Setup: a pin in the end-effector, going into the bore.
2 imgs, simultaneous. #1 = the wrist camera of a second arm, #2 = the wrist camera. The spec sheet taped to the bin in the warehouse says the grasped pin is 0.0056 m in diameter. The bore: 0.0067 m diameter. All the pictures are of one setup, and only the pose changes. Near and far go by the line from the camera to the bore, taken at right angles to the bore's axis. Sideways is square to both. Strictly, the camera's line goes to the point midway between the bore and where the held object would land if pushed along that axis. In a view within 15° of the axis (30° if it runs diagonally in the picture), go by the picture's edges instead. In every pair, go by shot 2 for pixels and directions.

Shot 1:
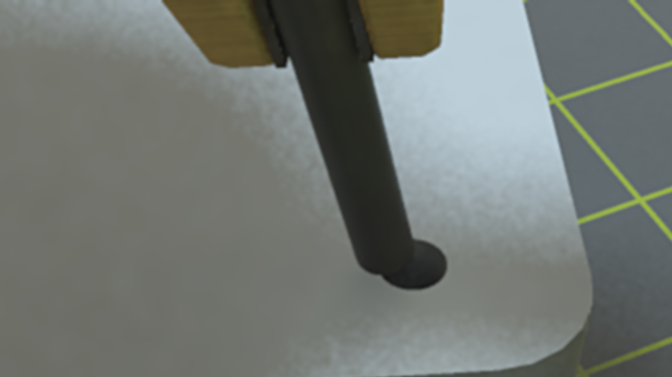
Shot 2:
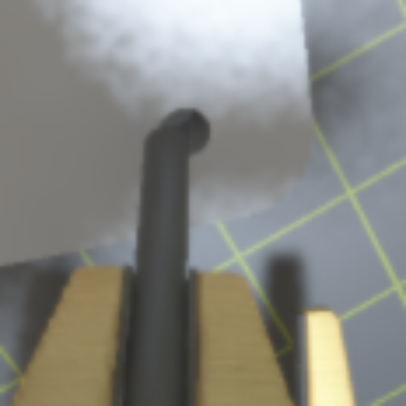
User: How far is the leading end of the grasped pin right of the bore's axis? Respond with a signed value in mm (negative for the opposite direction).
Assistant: -2
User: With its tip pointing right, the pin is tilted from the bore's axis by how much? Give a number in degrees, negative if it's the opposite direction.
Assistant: 13
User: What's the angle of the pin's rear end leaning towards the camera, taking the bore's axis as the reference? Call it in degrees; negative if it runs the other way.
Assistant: -7
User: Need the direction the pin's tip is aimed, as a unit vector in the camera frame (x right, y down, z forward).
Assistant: [0.07, -0.60, 0.80]

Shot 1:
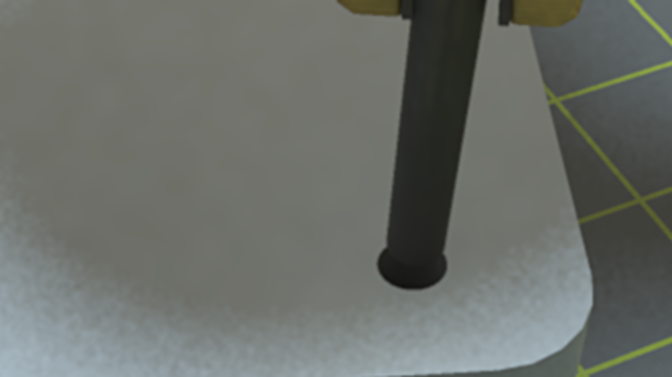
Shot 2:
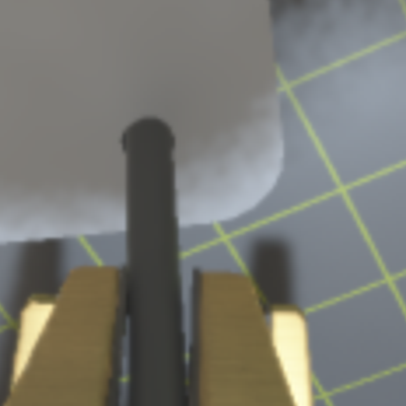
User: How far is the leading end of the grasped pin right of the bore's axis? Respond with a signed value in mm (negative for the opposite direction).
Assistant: 0
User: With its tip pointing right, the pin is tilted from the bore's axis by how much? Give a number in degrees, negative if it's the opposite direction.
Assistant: -3
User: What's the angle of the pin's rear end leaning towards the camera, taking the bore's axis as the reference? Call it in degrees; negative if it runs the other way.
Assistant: -3
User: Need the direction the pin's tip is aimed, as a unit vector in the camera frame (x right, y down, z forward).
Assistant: [0.01, -0.64, 0.77]
